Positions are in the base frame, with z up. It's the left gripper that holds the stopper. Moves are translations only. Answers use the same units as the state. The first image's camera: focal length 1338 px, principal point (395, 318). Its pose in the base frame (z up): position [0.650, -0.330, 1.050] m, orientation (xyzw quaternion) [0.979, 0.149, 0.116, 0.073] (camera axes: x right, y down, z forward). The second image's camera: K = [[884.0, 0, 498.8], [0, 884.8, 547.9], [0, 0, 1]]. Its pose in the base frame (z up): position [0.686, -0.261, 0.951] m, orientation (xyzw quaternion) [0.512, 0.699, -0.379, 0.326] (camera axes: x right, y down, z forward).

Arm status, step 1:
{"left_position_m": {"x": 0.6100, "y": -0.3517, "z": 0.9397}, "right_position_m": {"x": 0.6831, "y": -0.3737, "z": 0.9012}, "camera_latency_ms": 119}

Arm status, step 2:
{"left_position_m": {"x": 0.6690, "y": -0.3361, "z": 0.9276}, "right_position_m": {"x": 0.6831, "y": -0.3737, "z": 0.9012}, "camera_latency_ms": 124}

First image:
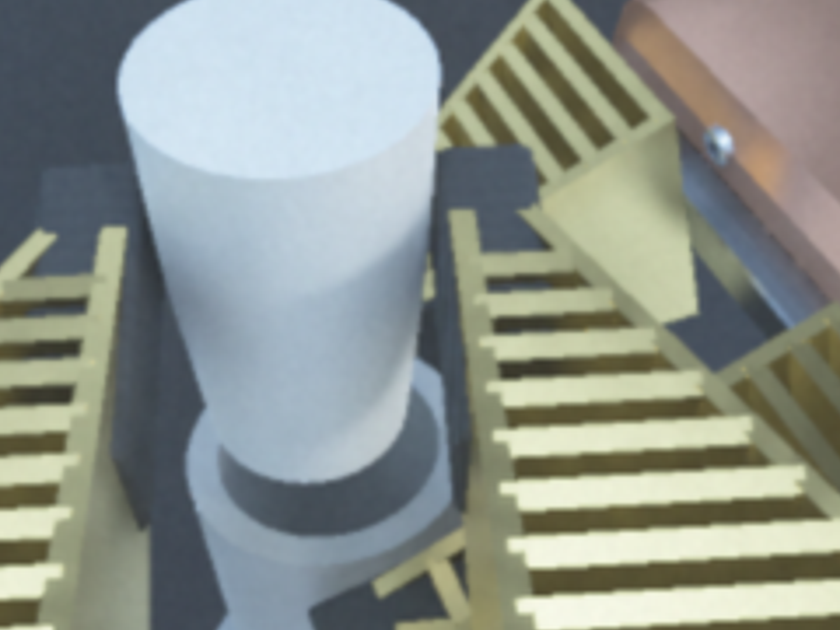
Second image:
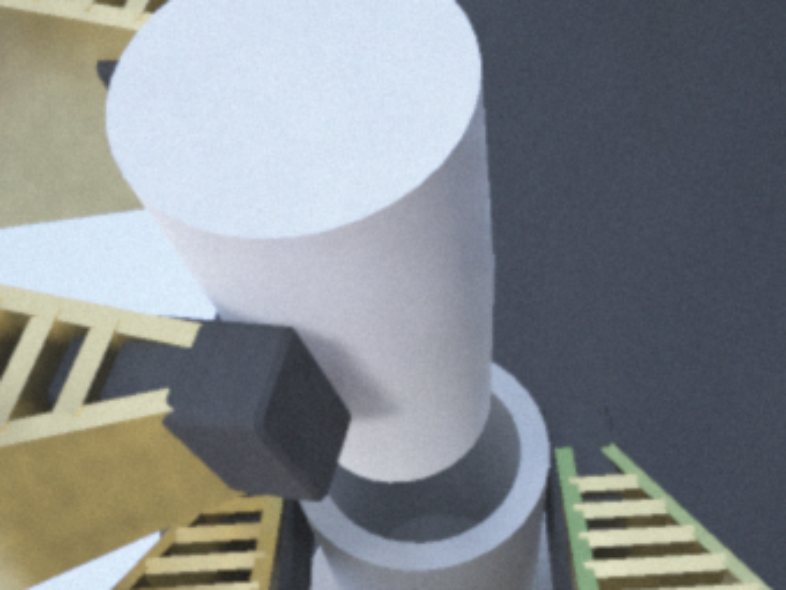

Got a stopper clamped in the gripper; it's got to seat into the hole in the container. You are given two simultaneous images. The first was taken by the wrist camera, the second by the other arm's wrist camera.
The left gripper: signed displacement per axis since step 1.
{"x": 0.0590, "y": 0.0156, "z": -0.0121}
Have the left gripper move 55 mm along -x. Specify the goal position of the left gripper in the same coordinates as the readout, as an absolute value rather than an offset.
{"x": 0.6140, "y": -0.3361, "z": 0.9276}
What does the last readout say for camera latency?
124 ms
